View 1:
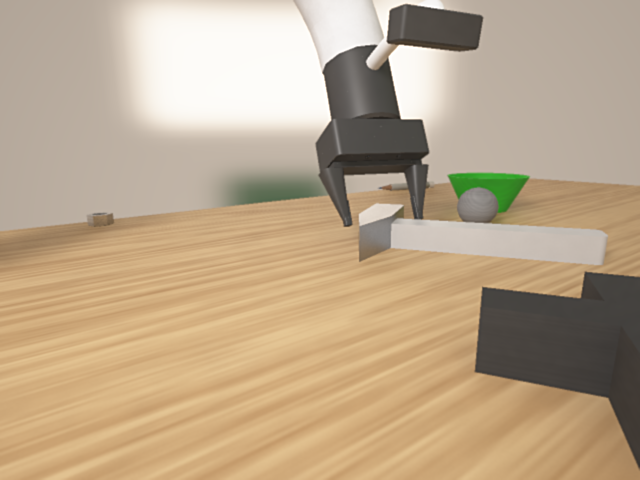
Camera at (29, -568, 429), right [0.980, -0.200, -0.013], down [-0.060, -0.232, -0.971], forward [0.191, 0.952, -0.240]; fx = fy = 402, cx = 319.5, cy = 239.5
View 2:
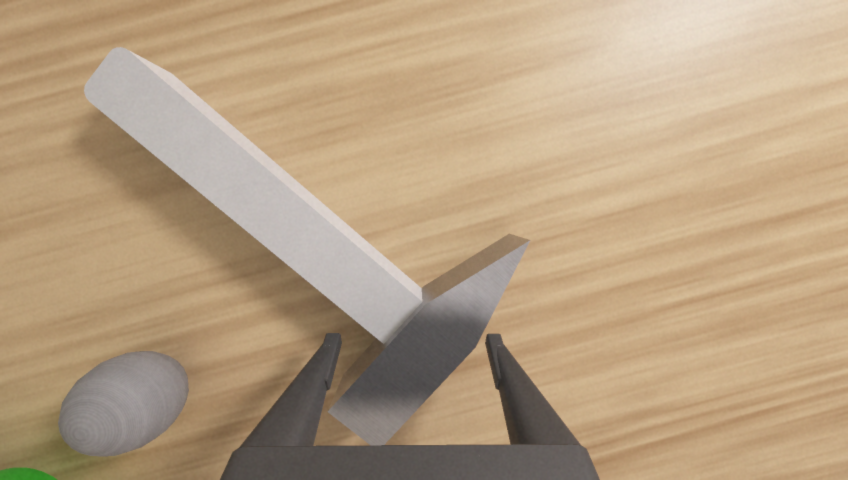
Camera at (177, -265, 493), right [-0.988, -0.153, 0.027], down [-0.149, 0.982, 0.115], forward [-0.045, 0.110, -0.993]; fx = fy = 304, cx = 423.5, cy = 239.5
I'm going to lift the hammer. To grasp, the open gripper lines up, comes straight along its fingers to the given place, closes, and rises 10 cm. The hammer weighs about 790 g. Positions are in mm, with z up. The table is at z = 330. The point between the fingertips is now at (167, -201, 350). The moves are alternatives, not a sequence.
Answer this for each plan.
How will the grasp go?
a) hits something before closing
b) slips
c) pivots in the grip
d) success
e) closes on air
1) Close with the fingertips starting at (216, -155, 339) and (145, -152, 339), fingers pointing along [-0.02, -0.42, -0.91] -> b
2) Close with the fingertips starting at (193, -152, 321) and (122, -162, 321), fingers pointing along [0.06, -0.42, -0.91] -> a
